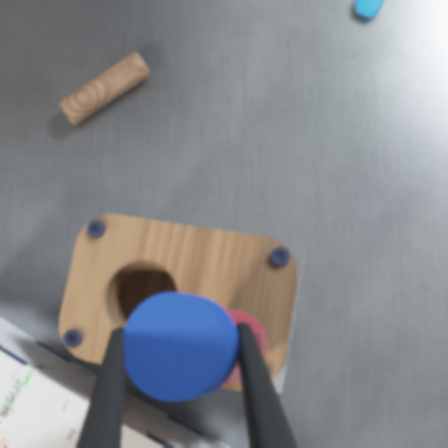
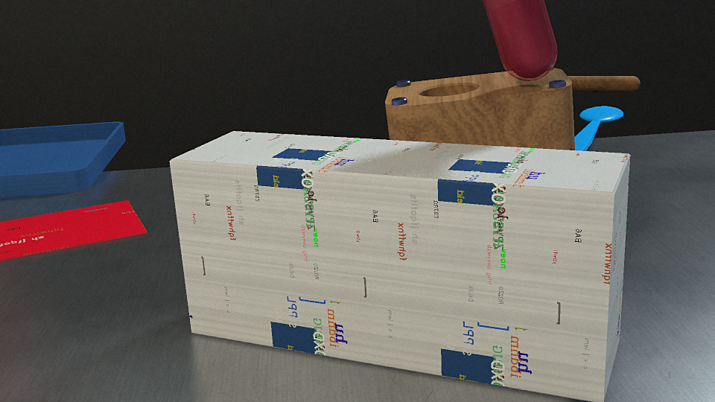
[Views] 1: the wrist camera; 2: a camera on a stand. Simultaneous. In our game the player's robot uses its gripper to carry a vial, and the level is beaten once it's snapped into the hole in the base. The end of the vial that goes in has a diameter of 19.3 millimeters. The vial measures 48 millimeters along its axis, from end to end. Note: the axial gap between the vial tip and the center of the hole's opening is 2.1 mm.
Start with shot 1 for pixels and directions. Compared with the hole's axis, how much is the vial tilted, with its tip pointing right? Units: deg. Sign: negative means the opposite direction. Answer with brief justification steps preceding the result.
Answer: Tip at (241, 346)
30 mm back along its center line: (202, 346)
If it were straight, that would be at (231, 344)
The difference has a component of 29.2 px left
At about 4.34 px/mm, that's 29.2 / 4.34 = 6.7 mm
Its tail end leans asin(6.7 / 30) = 13° that way, so its tip points right
Final answer: 13
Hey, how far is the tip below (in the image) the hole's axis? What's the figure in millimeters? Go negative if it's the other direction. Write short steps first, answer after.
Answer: Tip at (241, 346), hole at (140, 297)
Gap along the axis ≈ 2.1 mm
Pushed straight in, it lands at (242, 346)
Its miss has a component of 51.9 px down in the image
Scale that way ≈ 3.53 px/mm
Offset = 51.9 / 3.53 = 14.7 mm
Final answer: 14.7
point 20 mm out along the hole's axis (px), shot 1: (122, 290)
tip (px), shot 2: (536, 78)
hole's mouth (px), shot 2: (448, 89)
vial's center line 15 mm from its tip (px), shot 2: (524, 37)
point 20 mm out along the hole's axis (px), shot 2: (442, 34)
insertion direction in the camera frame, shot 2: [0.13, 0.94, 0.31]
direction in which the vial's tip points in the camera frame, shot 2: [0.35, 0.88, 0.32]
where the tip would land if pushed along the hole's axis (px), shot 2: (536, 84)
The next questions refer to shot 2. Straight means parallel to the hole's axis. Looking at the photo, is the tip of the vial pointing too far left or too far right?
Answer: It's pointing too far right.
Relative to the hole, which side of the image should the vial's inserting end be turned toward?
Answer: Left
